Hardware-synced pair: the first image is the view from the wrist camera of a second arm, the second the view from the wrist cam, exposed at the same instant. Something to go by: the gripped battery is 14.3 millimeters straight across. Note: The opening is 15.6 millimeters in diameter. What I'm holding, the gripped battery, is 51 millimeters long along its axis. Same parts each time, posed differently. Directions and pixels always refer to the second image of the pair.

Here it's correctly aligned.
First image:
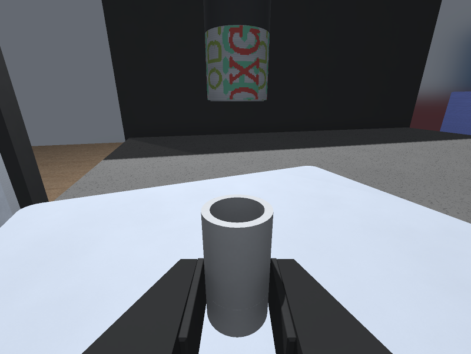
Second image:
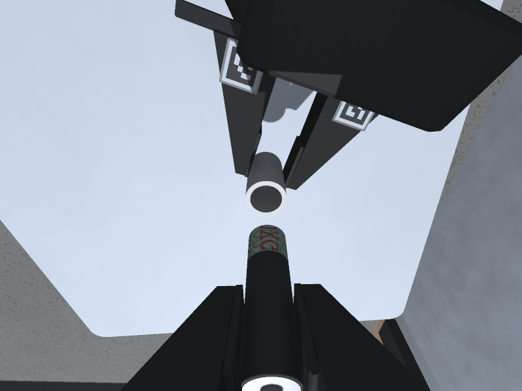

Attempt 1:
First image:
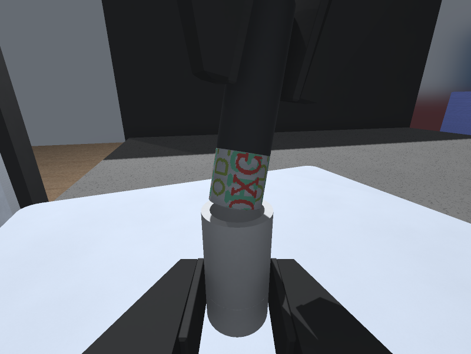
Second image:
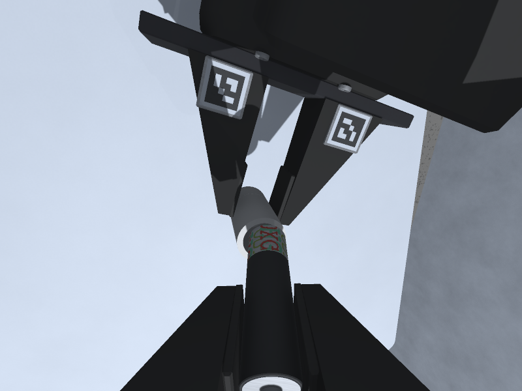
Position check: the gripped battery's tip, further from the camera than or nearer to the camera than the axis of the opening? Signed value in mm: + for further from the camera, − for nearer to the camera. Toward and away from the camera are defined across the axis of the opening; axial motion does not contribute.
-1.9
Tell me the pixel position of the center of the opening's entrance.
(262, 240)
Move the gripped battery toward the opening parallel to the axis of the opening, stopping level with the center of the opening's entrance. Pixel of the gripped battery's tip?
(265, 234)

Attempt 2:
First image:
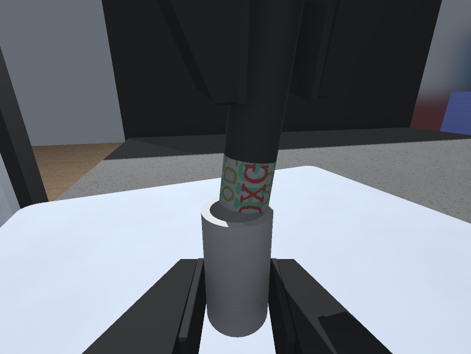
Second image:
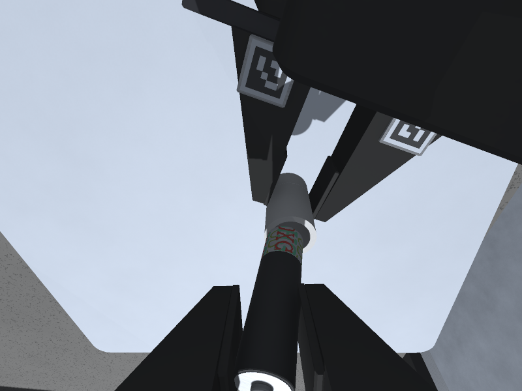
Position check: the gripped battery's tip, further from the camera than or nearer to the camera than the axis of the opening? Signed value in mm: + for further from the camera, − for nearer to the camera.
0.5
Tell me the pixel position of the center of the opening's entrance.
(290, 237)
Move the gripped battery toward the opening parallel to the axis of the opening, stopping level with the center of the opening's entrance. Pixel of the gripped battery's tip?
(284, 238)
